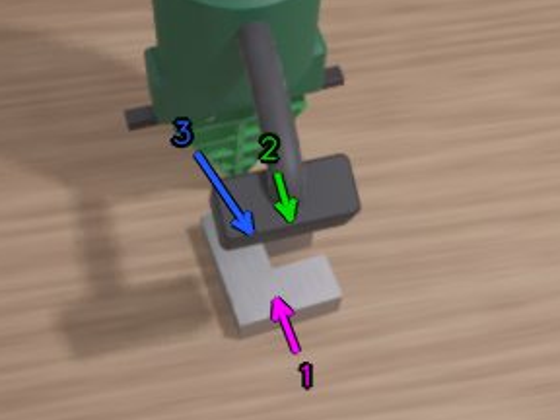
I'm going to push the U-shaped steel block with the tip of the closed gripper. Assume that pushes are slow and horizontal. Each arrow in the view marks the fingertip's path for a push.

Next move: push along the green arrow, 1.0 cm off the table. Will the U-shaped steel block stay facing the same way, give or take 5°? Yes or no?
No
